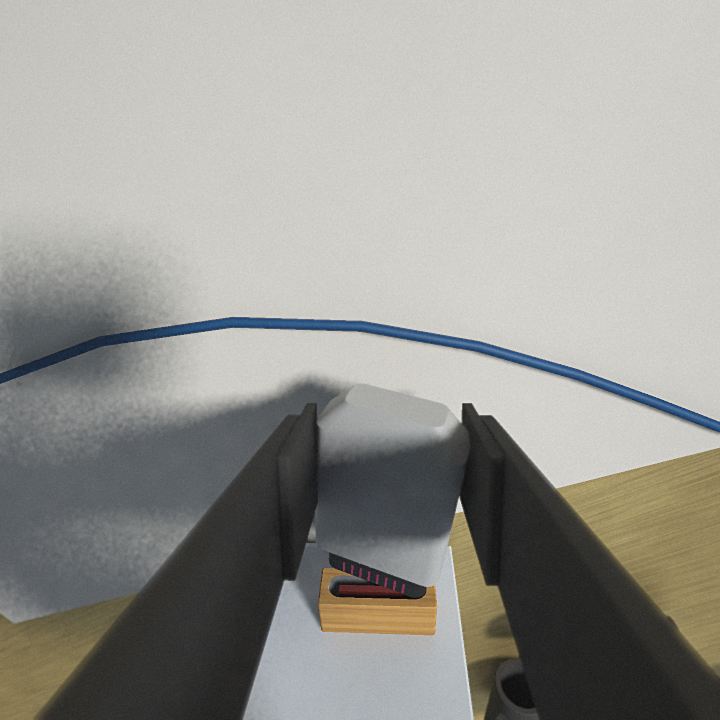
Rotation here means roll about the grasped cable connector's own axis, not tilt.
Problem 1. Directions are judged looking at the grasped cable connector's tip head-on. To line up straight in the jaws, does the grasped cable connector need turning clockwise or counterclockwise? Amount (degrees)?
18° clockwise
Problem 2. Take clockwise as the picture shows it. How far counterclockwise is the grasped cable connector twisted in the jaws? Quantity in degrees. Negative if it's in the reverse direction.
-18
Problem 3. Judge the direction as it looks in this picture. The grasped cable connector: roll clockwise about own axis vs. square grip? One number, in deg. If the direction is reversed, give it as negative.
18
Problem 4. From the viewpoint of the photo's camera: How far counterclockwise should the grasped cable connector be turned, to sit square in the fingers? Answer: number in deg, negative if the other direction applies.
18
